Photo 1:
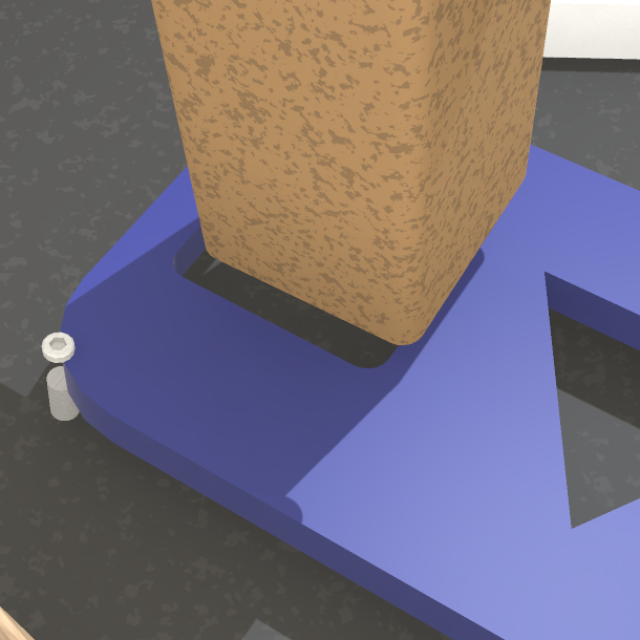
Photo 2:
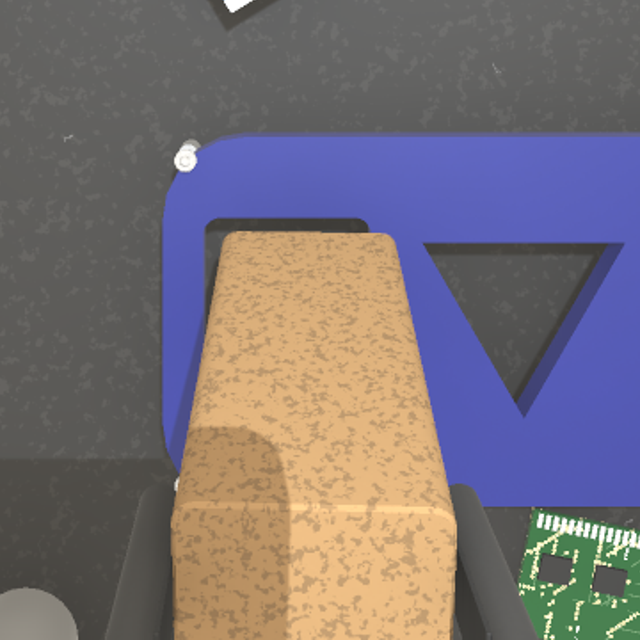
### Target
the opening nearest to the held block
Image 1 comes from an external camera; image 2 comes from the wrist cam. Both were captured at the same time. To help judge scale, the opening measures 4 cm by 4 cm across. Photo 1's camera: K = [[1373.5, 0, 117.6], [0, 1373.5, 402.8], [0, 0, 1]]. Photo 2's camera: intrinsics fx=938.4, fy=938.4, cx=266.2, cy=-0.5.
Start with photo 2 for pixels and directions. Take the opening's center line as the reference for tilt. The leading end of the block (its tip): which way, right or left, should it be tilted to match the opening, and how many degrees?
Left, 3°
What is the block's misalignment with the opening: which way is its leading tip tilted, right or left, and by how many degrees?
Right, 3 degrees
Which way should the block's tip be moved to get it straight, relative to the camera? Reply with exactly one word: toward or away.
away
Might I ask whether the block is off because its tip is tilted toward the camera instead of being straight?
Yes
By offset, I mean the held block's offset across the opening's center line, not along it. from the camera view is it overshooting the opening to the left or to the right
to the right
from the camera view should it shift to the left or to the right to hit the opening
to the left
